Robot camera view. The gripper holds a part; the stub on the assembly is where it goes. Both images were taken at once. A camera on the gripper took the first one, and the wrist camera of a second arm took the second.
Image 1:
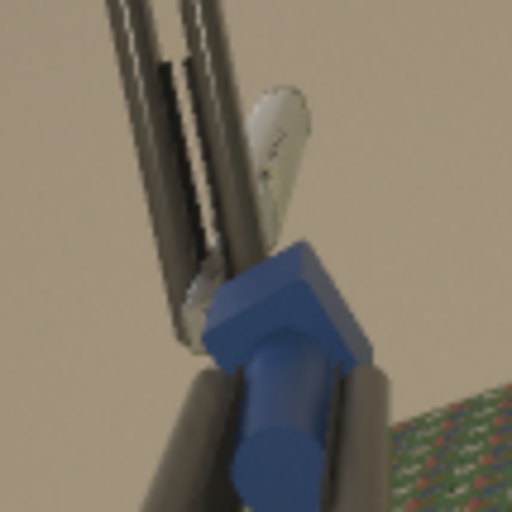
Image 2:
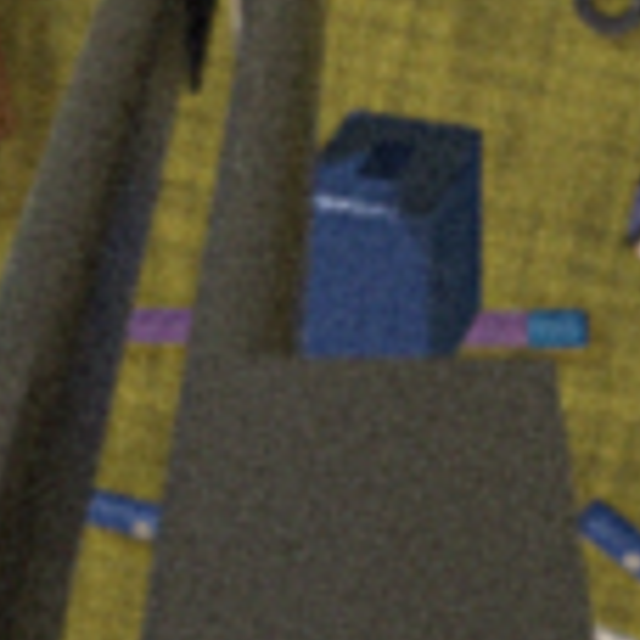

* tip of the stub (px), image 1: (198, 331)
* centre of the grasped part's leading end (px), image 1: (293, 321)
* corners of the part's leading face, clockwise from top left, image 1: (209, 291), (305, 236), (375, 350), (281, 403)
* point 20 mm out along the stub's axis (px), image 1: (179, 382)
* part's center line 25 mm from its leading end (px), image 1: (288, 384)
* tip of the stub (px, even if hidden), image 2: (257, 152)
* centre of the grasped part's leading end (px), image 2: (387, 159)
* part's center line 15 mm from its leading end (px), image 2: (392, 298)
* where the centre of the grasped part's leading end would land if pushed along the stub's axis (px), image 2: (387, 150)
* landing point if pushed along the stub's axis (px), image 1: (293, 318)

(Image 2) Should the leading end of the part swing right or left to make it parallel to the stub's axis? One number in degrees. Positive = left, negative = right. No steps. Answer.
-2

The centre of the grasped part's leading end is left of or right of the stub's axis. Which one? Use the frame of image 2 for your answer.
right

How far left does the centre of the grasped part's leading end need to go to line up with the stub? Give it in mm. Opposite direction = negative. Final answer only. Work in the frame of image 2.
11.4

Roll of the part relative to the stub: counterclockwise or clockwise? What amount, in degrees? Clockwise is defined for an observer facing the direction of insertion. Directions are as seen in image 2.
counterclockwise, 20°

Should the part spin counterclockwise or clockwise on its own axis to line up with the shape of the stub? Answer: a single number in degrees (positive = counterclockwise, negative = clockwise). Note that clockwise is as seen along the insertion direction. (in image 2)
-20

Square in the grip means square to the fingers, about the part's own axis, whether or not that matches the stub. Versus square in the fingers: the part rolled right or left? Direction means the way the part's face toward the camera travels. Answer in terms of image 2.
left

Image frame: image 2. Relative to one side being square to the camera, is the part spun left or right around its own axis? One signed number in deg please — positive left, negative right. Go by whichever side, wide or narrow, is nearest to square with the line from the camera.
21
